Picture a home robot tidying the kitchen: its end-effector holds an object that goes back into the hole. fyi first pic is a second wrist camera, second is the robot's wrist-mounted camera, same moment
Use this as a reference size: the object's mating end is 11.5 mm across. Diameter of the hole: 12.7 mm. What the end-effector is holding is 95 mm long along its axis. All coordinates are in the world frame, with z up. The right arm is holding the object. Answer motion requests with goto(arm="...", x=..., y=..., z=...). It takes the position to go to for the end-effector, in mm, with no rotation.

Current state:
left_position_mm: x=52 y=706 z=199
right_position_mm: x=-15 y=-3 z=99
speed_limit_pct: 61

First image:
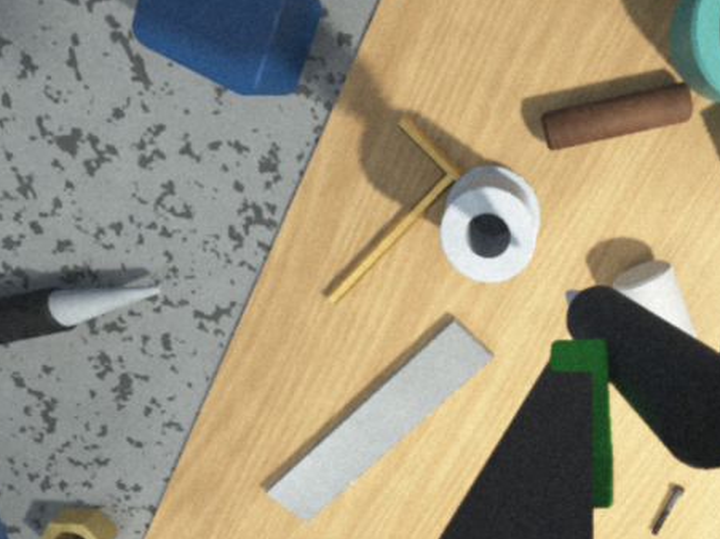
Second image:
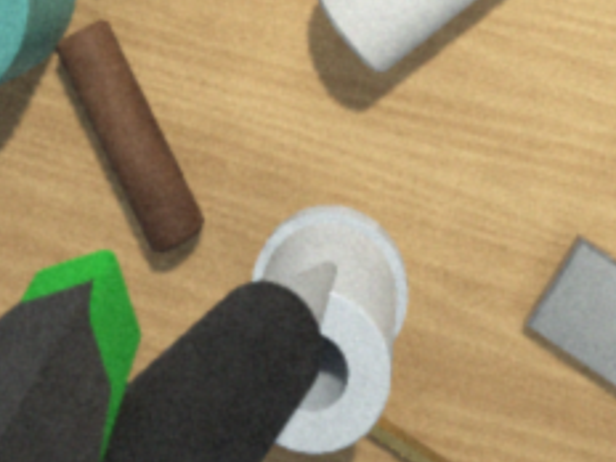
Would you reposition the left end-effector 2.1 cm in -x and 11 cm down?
goto(arm="left", x=31, y=706, z=89)
